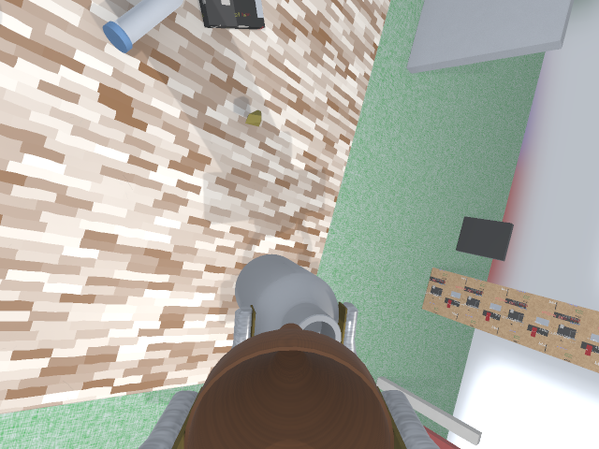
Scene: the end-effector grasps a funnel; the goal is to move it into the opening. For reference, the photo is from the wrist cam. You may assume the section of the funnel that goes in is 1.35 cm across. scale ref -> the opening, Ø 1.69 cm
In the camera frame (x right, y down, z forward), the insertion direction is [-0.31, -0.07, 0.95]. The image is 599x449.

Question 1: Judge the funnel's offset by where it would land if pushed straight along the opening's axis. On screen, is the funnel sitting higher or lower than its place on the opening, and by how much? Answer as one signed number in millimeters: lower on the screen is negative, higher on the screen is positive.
+5 mm

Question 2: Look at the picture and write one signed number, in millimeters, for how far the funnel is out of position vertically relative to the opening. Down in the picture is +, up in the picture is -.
-5 mm

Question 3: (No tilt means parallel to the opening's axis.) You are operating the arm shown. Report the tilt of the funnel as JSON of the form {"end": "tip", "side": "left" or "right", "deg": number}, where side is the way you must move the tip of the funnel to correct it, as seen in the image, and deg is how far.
{"end": "tip", "side": "left", "deg": 17}

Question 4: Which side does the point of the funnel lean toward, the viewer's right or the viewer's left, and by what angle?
The viewer's right, 17°

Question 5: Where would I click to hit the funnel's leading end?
(290, 336)

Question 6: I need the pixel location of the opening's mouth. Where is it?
(317, 340)

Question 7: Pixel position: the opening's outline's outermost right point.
(335, 338)

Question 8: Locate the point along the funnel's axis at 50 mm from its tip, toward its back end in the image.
(290, 418)

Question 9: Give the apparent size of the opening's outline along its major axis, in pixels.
41 px

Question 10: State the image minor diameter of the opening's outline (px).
35 px

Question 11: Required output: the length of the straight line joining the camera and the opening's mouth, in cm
14.9 cm

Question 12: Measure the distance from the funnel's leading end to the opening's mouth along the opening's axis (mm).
4 mm

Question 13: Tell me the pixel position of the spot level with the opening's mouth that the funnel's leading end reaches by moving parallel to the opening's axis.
(288, 332)

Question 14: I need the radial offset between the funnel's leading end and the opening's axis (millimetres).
14 mm
